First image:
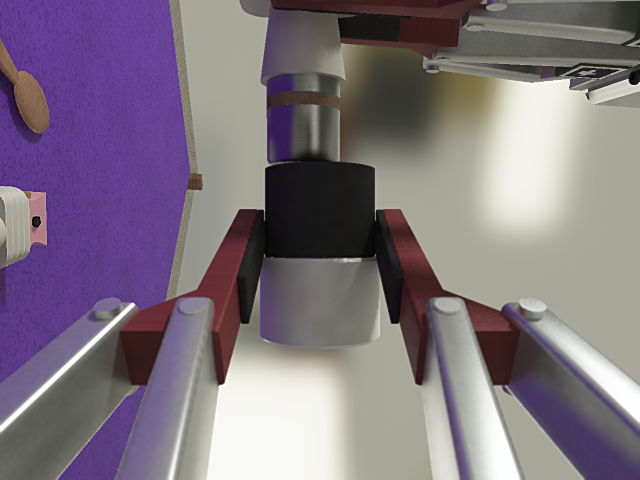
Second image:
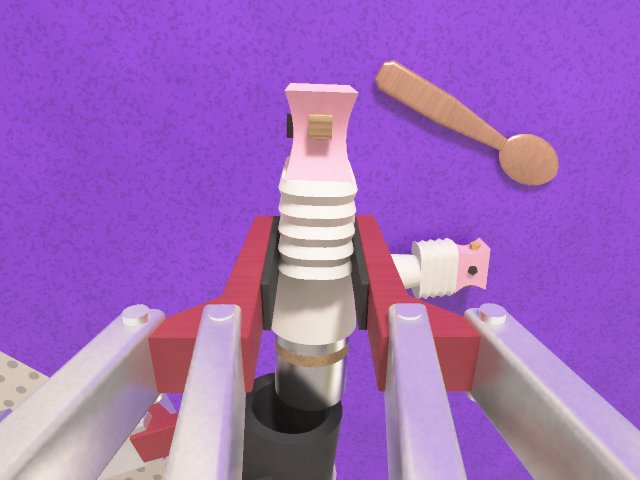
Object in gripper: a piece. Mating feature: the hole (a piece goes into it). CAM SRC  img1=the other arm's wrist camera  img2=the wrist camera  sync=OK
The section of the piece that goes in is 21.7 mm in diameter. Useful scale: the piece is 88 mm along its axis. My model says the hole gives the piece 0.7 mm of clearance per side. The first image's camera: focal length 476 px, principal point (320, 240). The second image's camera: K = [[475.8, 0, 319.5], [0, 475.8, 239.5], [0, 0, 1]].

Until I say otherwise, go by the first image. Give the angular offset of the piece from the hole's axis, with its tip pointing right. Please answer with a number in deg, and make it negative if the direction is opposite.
0
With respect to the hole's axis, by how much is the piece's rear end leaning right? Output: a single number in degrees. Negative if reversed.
0
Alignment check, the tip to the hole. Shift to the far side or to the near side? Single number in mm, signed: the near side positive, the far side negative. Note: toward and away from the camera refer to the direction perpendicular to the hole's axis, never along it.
5.8
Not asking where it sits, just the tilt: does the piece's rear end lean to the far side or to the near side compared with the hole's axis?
near side
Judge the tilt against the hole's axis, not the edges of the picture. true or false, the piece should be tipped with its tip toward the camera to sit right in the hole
true
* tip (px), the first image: (303, 164)
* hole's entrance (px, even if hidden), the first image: (320, 170)
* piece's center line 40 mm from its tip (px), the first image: (303, 26)
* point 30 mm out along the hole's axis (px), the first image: (320, 66)
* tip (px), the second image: (310, 387)
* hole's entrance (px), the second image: (290, 404)
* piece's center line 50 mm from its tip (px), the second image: (315, 236)
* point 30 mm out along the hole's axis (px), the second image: (300, 317)
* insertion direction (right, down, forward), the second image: [-0.12, 0.93, 0.36]
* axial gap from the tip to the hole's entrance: 2.6 mm
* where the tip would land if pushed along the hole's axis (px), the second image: (309, 394)
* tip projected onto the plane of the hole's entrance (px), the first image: (303, 172)
